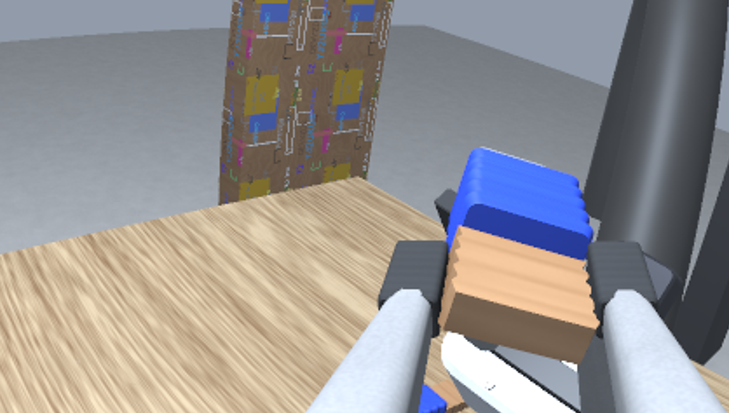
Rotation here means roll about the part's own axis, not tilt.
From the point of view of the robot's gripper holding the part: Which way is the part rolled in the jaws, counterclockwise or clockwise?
Clockwise
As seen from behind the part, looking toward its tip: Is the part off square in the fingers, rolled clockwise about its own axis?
Yes
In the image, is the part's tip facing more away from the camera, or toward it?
Away
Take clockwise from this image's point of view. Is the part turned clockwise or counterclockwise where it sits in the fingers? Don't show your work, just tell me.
Clockwise
